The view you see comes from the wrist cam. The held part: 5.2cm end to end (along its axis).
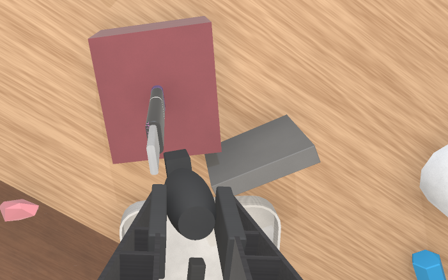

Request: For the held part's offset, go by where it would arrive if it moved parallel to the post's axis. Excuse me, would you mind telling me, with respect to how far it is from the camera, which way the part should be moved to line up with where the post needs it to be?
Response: Nearer the camera
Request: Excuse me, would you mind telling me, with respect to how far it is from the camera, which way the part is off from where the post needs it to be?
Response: Too far from the camera
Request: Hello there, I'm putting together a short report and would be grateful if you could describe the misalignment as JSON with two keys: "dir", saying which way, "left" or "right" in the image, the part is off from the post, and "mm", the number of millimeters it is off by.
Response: {"dir": "right", "mm": 13.2}
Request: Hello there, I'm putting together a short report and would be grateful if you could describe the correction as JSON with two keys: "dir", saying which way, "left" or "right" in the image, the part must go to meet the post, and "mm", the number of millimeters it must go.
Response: {"dir": "left", "mm": 13.2}
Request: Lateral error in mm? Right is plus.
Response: 13.2 mm
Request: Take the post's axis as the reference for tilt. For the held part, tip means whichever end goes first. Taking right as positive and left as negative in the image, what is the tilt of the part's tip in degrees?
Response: -6.4°
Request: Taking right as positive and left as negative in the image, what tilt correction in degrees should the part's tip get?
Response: 6.4°
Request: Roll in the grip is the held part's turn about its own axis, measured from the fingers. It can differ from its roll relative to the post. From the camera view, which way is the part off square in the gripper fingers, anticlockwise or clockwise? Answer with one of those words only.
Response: anticlockwise
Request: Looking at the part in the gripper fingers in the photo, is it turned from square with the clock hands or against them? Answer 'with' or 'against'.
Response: against
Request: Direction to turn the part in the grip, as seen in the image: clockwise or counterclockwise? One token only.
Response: clockwise
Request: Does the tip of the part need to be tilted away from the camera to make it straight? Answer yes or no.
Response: no
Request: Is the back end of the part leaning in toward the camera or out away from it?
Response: toward
